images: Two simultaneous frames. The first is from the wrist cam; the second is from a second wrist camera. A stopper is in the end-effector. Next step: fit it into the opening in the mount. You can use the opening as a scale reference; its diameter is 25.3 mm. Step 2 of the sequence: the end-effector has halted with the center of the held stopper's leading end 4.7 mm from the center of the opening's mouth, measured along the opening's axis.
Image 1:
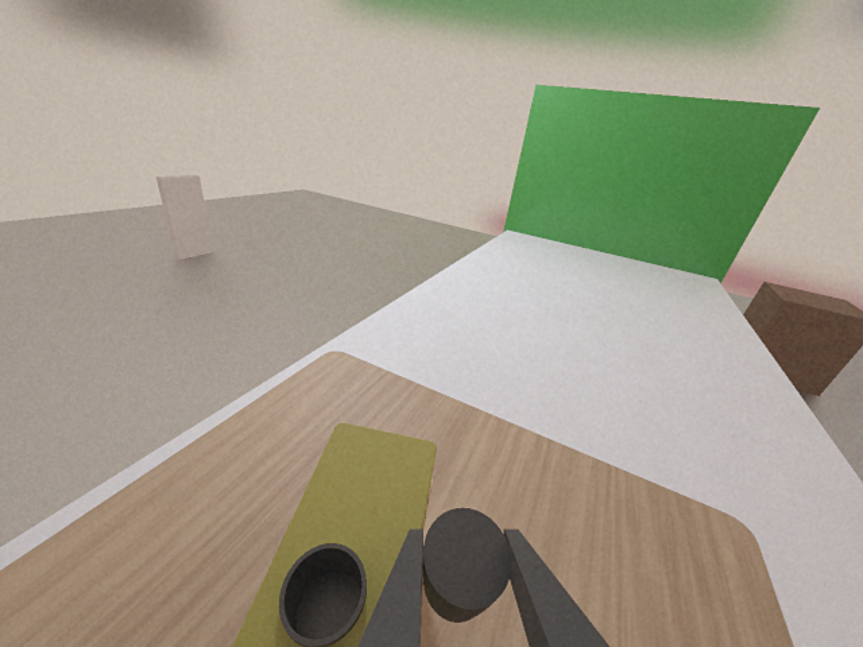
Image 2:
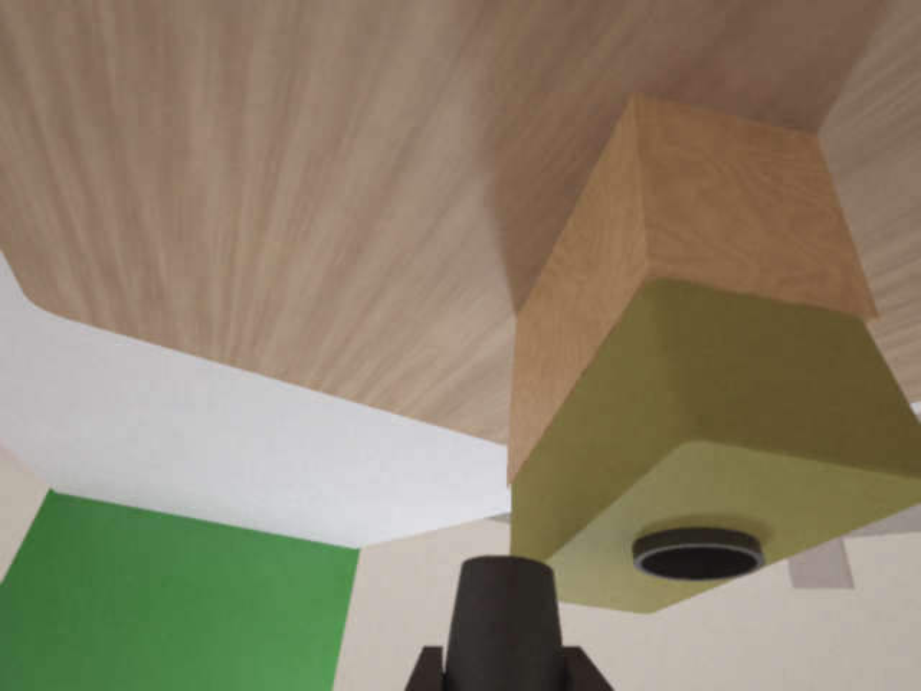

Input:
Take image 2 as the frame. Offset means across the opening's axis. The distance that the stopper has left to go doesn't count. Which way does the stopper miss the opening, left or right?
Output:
left
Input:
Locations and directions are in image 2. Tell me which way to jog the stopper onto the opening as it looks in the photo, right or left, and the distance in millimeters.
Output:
Right, 43.6 millimeters
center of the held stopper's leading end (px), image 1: (455, 581)
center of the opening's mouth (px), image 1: (323, 589)
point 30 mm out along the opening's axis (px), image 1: (313, 558)
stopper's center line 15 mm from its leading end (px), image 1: (461, 566)
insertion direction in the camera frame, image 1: [-0.09, 0.78, 0.62]
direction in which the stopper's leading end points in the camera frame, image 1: [-0.09, 0.78, 0.62]
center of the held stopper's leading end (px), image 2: (506, 569)
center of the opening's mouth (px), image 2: (697, 564)
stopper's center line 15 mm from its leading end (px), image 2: (505, 641)
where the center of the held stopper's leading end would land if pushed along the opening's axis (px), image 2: (507, 549)
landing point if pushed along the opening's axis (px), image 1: (453, 585)
